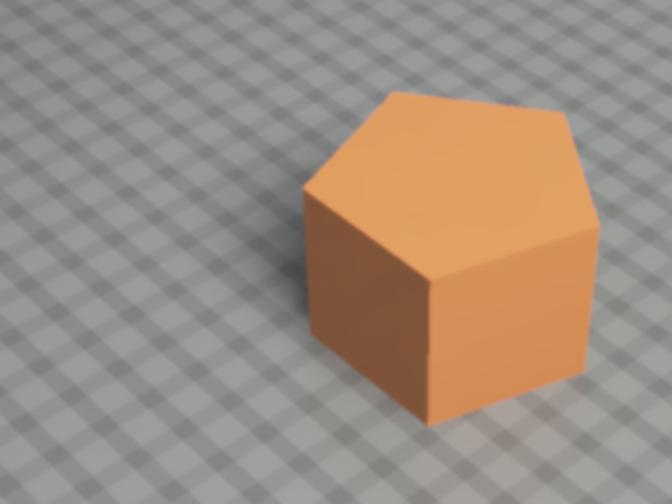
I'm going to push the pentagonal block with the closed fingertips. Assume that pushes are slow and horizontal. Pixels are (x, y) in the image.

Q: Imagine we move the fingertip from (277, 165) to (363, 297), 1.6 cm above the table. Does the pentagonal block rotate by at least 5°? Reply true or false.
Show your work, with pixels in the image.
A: In the image, it goes mostly down.
The center of mass is at (455, 251).
The push's line passes left of the center of mass.
Pushing down, left of the center of mass, turns it counterclockwise.
Answer: true
